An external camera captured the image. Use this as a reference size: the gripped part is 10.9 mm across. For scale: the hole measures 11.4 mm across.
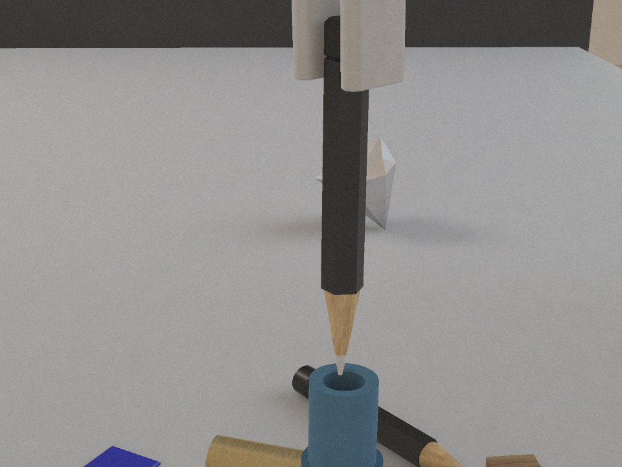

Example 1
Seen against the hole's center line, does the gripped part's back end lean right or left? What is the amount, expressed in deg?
0.0°
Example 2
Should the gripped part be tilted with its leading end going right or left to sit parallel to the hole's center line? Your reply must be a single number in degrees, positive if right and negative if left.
0.0
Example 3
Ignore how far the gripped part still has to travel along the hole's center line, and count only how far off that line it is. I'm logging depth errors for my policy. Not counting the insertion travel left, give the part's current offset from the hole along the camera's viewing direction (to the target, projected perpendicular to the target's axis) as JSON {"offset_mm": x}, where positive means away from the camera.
{"offset_mm": -5}
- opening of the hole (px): [343, 379]
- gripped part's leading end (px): [340, 374]
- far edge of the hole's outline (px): [344, 369]
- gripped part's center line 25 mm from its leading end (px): [342, 285]
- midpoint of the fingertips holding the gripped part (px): [348, 79]
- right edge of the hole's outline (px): [365, 379]
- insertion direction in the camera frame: [-0.01, 0.94, 0.34]
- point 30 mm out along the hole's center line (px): [346, 275]
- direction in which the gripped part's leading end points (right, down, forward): [-0.01, 0.94, 0.34]
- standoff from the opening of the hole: 4 mm
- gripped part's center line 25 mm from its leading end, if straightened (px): [342, 285]
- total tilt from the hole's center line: 0.0°
